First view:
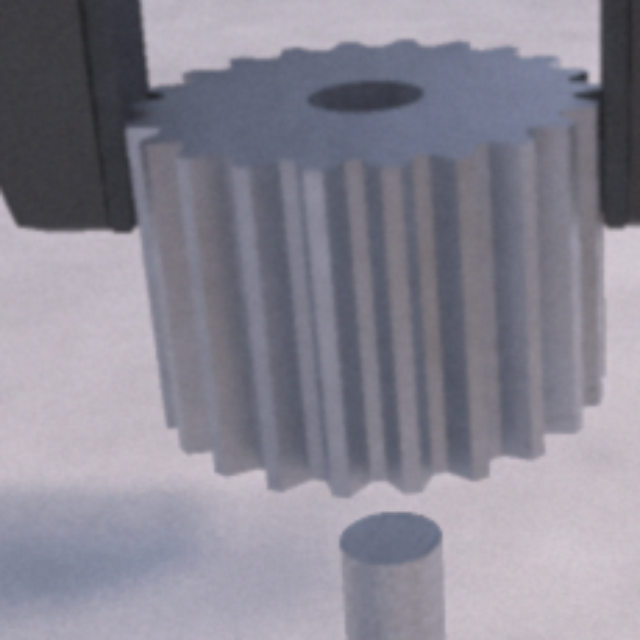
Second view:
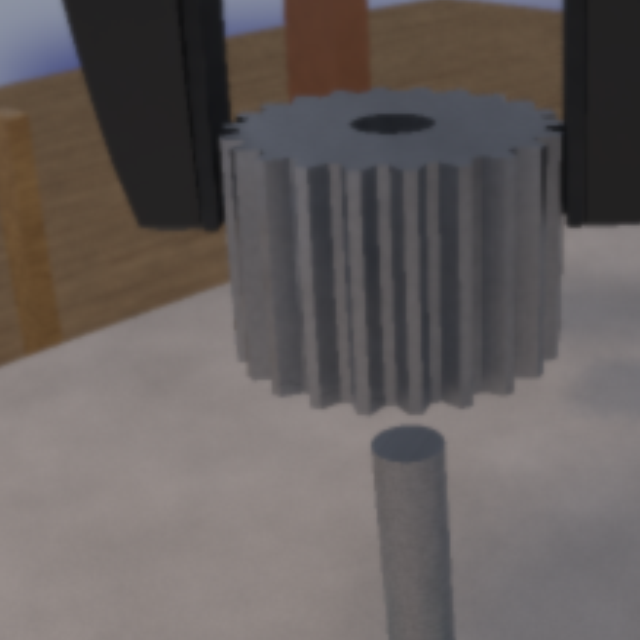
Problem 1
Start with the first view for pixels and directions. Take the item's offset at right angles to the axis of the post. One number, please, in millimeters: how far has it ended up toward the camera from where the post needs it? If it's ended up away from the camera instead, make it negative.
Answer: -1 mm
